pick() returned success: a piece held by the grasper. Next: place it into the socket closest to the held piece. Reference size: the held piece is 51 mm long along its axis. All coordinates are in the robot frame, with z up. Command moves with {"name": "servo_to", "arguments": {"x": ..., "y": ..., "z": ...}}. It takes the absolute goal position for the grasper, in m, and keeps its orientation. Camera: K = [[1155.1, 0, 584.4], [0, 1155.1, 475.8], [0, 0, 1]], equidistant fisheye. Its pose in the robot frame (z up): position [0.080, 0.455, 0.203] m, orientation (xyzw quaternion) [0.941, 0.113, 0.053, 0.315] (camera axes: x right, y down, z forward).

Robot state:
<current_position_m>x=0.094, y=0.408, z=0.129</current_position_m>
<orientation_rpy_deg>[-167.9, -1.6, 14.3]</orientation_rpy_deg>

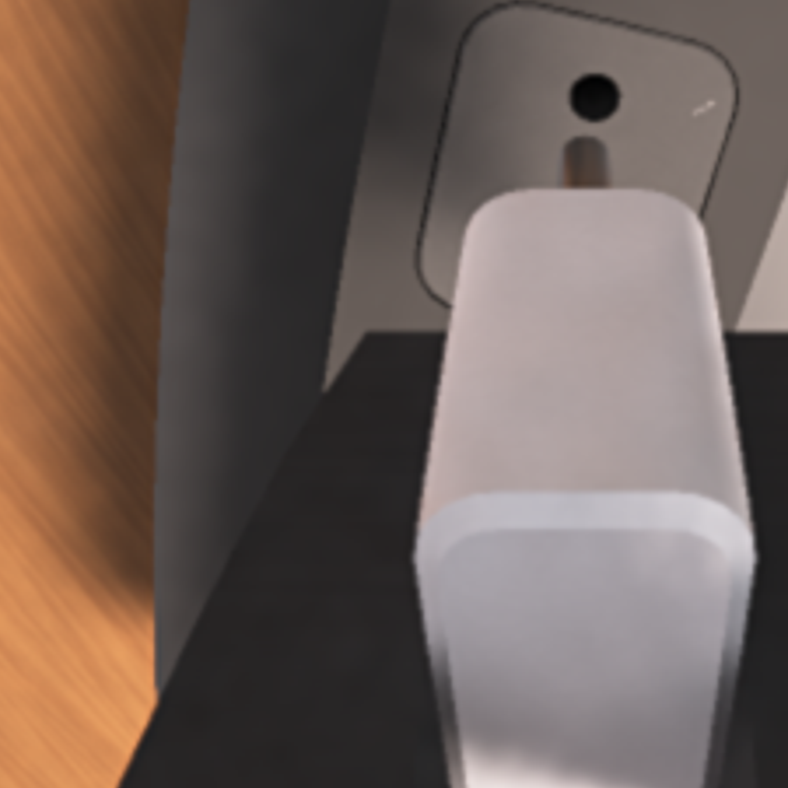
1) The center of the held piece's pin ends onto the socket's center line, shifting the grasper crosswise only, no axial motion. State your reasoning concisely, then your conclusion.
Now at x=0.094, y=0.408, z=0.129
Move by x=-0.001, y=0.000, z=0.000
x: 0.094 - 0.001 = 0.093
y: 0.408 + 0.000 = 0.408
z: 0.129 + 0.000 = 0.129
Answer: {"name": "servo_to", "arguments": {"x": 0.093, "y": 0.408, "z": 0.129}}

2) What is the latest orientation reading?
[-167.9, -1.6, 14.3]

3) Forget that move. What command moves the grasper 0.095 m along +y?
{"name": "servo_to", "arguments": {"x": 0.094, "y": 0.503, "z": 0.129}}
